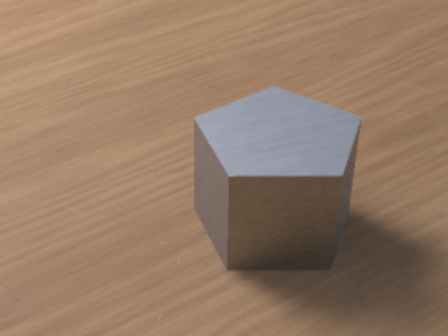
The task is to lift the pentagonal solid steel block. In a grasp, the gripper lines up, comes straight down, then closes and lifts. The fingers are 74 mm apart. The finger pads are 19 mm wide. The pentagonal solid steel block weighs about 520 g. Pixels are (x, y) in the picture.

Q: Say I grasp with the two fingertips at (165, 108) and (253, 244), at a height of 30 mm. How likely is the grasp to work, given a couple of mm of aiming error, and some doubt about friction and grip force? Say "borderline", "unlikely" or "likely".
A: borderline
